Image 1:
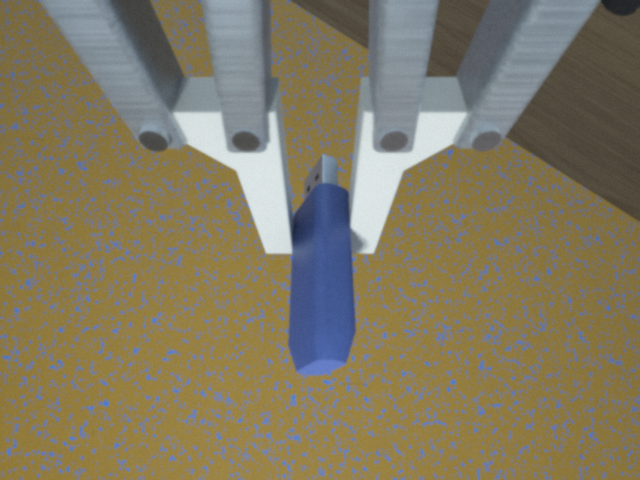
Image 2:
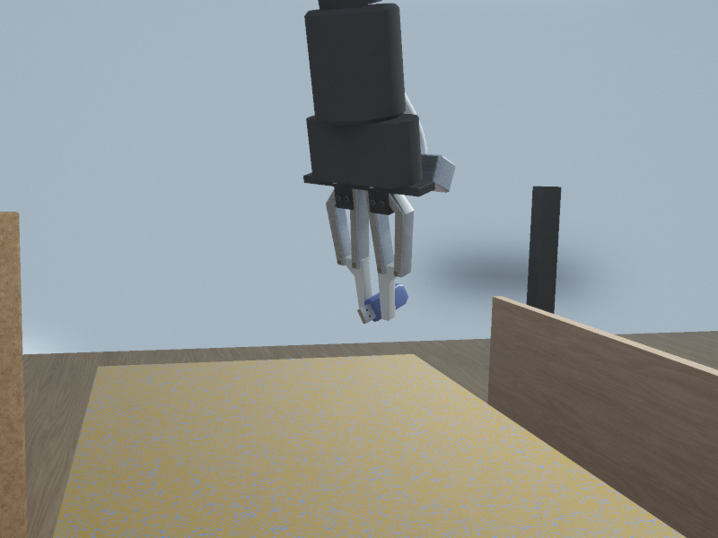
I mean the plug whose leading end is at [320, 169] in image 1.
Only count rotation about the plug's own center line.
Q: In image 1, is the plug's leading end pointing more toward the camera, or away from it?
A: away
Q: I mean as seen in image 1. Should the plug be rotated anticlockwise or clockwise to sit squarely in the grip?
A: anticlockwise
